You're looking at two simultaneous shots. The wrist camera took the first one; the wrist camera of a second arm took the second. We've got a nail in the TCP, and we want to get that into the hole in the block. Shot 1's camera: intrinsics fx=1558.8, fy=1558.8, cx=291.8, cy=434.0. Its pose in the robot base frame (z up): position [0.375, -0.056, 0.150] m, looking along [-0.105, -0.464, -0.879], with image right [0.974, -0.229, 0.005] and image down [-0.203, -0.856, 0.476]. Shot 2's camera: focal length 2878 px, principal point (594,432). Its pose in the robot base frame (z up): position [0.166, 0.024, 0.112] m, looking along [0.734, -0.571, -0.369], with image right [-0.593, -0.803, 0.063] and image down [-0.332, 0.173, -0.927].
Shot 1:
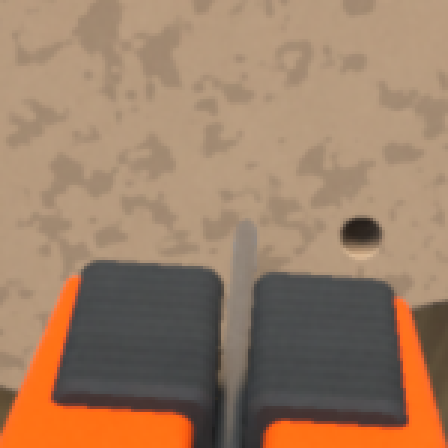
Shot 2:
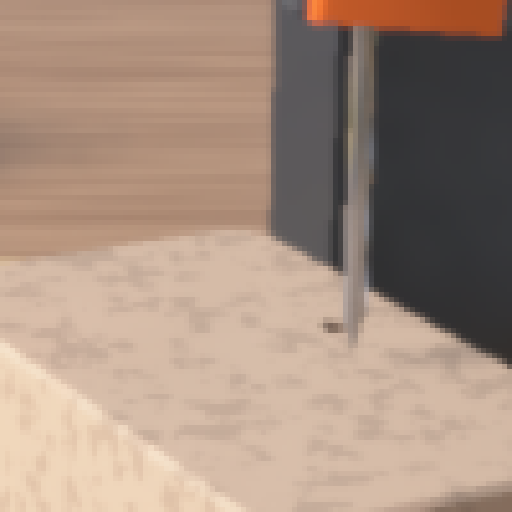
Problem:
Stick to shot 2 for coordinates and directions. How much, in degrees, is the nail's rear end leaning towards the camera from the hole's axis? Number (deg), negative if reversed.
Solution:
1
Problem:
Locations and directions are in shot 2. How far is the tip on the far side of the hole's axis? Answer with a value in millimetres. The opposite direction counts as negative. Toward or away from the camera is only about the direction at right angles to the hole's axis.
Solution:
-10
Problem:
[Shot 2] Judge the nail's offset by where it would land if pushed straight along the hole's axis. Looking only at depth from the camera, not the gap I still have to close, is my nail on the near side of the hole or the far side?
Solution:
It's on the near side.
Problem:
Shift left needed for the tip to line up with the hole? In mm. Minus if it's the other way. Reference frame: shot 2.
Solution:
1
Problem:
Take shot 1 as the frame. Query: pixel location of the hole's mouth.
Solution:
(361,237)
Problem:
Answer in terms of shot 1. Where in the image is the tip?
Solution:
(247,219)
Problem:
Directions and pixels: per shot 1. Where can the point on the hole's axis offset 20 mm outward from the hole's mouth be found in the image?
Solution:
(373,335)
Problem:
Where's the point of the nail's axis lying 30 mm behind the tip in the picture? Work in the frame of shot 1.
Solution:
(233,377)
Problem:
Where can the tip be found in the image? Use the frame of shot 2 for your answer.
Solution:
(352,347)
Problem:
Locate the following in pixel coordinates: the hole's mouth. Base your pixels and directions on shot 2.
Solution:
(340,326)
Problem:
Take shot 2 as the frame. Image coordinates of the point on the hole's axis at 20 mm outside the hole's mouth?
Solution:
(347,108)
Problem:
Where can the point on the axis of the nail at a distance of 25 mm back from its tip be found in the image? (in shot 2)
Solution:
(363,63)
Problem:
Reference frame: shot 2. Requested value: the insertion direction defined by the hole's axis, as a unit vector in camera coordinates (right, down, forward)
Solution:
[-0.06, 0.93, 0.37]
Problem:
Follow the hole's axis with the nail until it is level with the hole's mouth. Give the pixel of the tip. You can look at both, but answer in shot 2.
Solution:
(352,365)
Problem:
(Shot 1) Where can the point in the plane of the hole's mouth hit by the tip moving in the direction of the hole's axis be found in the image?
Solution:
(247,212)
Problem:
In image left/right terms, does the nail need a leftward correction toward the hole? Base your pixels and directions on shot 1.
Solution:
No
